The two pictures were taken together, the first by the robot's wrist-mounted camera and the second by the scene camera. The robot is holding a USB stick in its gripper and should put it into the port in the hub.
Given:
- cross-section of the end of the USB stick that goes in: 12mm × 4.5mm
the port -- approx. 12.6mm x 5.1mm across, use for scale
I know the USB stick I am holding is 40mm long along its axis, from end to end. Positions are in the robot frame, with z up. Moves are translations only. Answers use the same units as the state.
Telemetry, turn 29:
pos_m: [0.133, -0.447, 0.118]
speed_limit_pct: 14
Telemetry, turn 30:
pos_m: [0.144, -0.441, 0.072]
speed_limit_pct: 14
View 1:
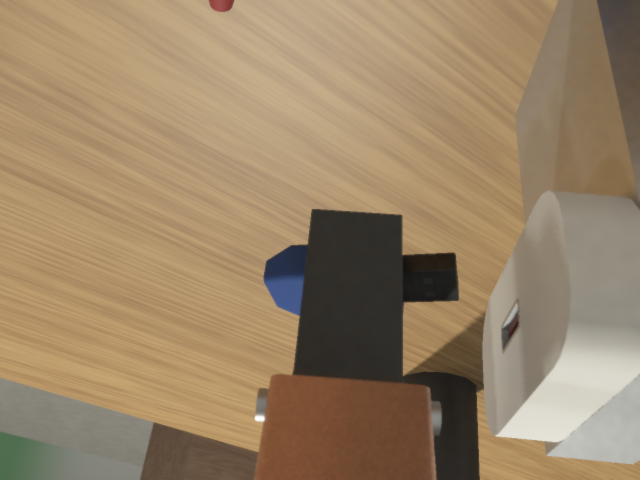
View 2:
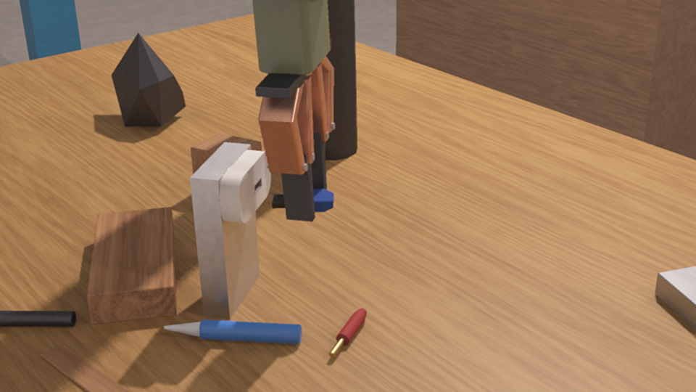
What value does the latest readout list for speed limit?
14%
